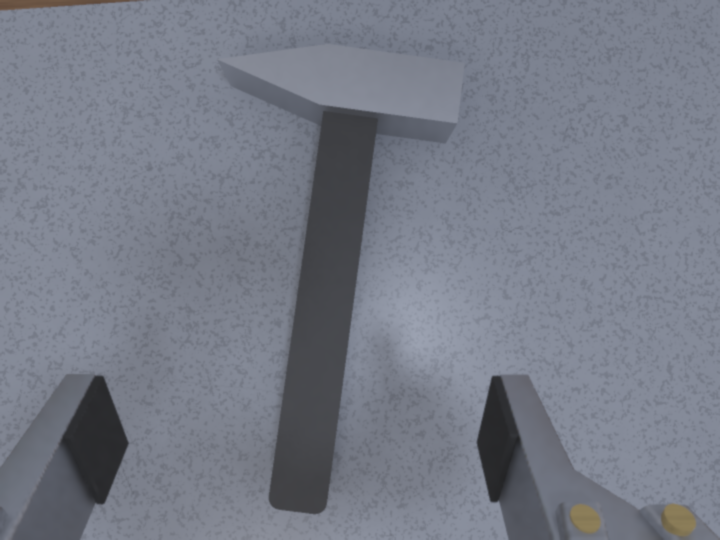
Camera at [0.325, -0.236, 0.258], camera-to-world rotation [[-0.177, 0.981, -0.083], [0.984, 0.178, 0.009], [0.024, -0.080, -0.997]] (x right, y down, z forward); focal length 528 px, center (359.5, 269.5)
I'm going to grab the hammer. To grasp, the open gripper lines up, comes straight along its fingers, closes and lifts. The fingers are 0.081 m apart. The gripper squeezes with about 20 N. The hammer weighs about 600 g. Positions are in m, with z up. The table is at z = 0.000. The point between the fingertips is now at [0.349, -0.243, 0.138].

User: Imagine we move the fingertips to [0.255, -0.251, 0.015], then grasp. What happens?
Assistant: It's held firmly, and lifts cleanly.

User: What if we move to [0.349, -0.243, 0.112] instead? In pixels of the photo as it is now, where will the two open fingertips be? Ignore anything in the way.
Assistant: [159, 392] and [458, 392]

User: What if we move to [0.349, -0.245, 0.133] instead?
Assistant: [114, 404] and [465, 403]

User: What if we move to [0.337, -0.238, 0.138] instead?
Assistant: [149, 359] and [510, 360]

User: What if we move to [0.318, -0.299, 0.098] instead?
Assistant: [9, 249] and [281, 250]

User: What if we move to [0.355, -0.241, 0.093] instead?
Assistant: [180, 405] and [446, 404]

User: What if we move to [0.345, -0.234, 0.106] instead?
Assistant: [199, 381] and [485, 381]
